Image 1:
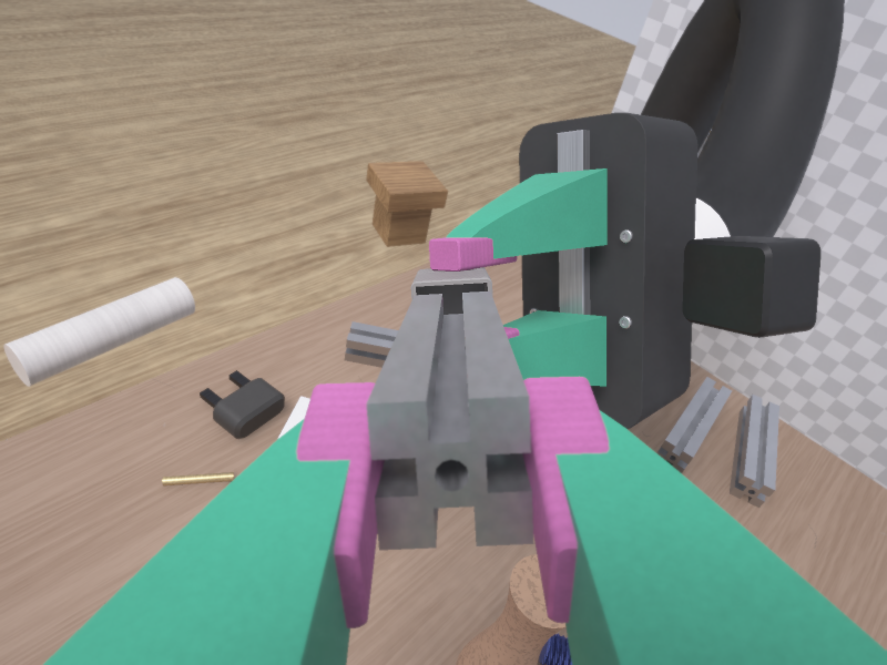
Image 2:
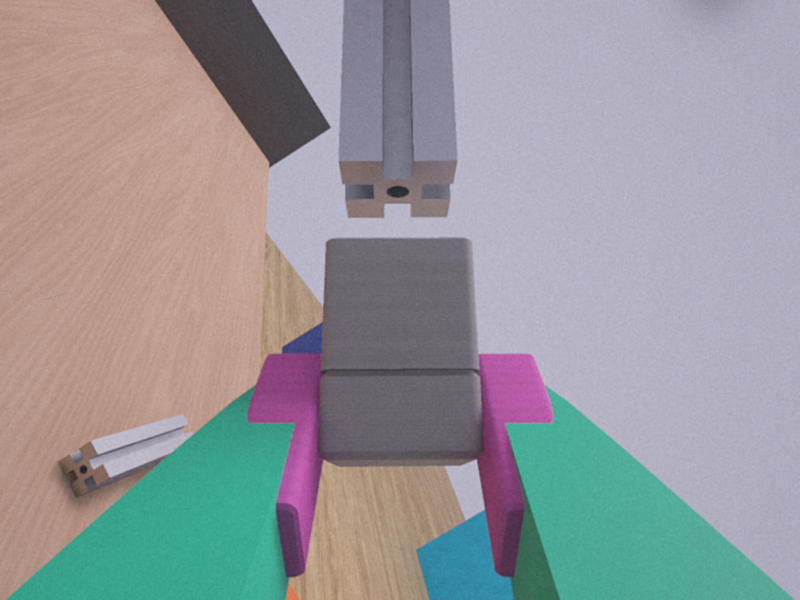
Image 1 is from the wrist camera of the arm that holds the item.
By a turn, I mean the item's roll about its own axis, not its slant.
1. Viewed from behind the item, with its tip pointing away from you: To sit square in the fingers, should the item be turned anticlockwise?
no
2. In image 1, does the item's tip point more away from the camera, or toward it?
away
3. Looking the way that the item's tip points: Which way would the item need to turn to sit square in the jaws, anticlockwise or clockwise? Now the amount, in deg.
clockwise, 2 degrees
